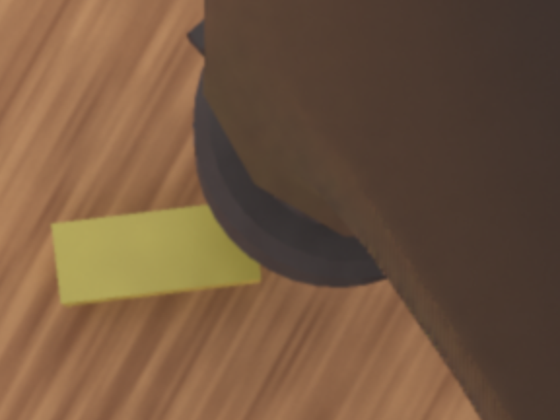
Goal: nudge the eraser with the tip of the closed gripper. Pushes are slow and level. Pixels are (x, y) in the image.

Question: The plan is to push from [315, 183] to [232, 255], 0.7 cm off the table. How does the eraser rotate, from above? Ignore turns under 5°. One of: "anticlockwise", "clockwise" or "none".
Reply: clockwise
